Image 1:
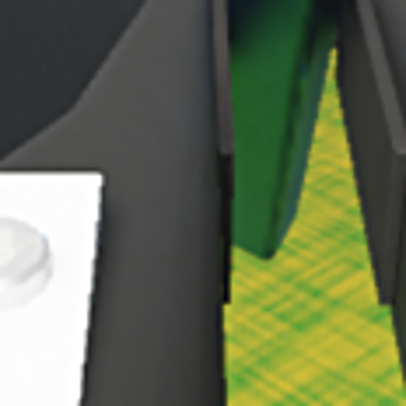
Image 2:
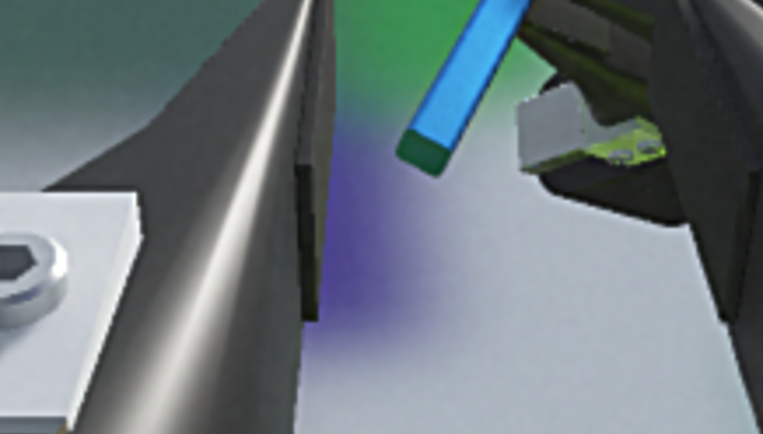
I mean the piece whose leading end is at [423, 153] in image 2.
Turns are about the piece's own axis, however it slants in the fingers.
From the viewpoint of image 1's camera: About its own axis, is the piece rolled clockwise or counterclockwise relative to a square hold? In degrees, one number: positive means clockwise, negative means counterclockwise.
28.2
